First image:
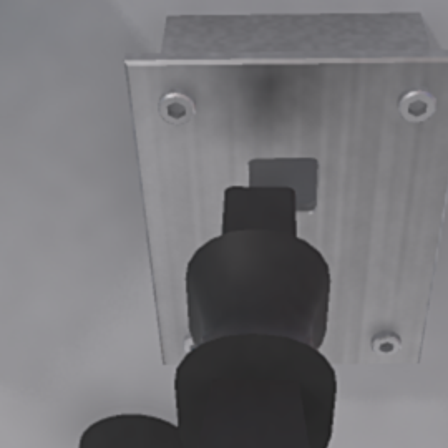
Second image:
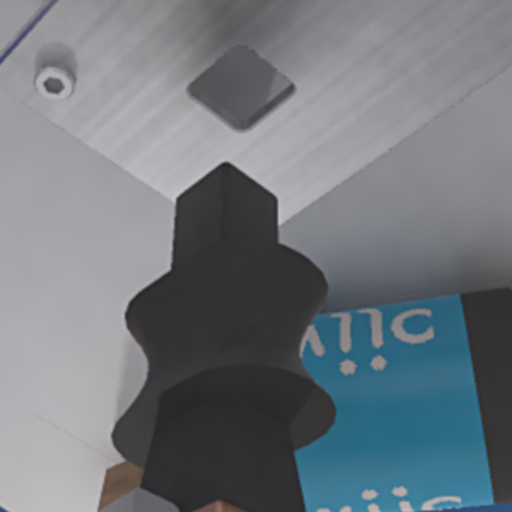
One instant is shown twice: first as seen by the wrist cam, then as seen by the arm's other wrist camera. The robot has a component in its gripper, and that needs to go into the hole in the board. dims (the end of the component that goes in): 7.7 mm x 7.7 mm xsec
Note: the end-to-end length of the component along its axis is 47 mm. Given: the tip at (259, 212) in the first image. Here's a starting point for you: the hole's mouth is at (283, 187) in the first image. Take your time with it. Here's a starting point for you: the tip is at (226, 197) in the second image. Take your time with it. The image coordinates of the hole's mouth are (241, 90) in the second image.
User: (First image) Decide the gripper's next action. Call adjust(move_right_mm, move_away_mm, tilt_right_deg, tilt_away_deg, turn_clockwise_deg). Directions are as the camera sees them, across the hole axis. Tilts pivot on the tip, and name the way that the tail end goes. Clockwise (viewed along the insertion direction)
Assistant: adjust(2.8, 4.8, 1, 0, -1)
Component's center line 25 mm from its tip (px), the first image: (255, 392)
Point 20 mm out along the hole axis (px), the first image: (286, 305)
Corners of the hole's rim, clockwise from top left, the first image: (248, 159), (318, 159), (316, 213), (249, 213)
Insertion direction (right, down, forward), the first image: [0.01, -0.68, 0.74]
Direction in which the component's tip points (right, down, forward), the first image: [0.02, -0.68, 0.74]
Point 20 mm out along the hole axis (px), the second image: (236, 229)
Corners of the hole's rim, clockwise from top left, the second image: (184, 91), (239, 42), (298, 89), (242, 134)
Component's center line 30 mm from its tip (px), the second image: (220, 461)
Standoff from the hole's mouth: 10.3 mm
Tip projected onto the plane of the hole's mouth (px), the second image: (229, 130)
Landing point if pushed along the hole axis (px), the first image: (259, 156)
